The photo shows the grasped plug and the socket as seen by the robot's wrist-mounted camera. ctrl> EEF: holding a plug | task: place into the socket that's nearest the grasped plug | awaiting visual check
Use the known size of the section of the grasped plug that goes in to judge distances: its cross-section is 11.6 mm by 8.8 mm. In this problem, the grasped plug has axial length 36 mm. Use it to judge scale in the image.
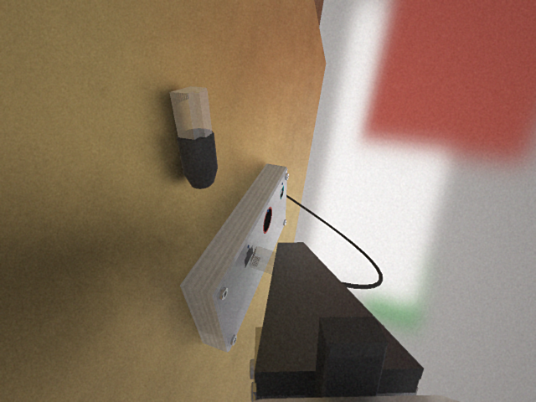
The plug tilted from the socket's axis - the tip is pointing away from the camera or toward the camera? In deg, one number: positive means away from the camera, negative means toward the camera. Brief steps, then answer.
If it were straight, the plug would be seen about 74° from end-on
It's seen about 83° from end-on
Its rear end leans 83 - 74 = 9° away from the camera, so its tip points toward the camera
Final answer: -9
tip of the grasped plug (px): [253, 256]
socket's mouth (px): [248, 256]
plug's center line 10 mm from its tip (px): [269, 261]
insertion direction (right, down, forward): [-0.95, -0.20, 0.26]
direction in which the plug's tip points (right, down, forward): [-0.95, -0.29, 0.12]
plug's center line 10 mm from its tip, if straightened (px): [269, 260]
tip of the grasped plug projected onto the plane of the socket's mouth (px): [250, 255]
